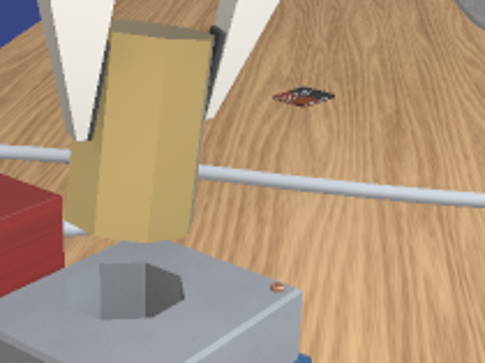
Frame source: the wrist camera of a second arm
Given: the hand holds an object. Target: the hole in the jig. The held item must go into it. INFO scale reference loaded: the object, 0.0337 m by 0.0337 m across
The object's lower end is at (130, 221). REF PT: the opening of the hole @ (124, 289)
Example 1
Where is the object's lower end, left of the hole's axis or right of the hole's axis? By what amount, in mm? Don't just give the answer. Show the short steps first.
Lower end at (130, 221), hole at (124, 289)
Gap along the axis ≈ 22.8 mm
Pushed straight in, it lands at (130, 293)
Its miss has a component of 6.3 px right
Scale that way ≈ 3.49 px/mm
Offset = 6.3 / 3.49 = 1.8 mm
Answer: right, 1.8 mm
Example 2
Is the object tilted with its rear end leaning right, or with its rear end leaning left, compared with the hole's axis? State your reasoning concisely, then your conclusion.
Lower end at (130, 221)
50 mm back along its center line: (148, 42)
If it were straight, that would be at (129, 44)
The difference has a component of 19.2 px right
At about 3.85 px/mm, that's 19.2 / 3.85 = 5.0 mm
Its rear end leans asin(5.0 / 50) = 6° that way, so its lower end points left
Answer: right
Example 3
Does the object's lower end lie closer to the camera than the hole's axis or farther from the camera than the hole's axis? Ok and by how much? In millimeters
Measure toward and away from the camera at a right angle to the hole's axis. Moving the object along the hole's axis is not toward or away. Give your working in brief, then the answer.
Lower end at (130, 221), hole at (124, 289)
Gap along the axis ≈ 22.8 mm
Pushed straight in, it lands at (130, 293)
Its miss has a component of 4.0 px closer to the camera
Scale that way ≈ 1.65 px/mm
Offset = 4.0 / 1.65 = 2.4 mm
Answer: closer, 2.4 mm
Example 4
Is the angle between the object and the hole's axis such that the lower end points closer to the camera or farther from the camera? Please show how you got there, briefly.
If it were straight, the object would be seen about 66° from end-on
It's seen about 72° from end-on
Its rear end leans 72 - 66 = 6° farther from the camera, so its lower end points closer to the camera
Answer: closer
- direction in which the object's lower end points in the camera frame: [-0.13, 0.96, 0.26]
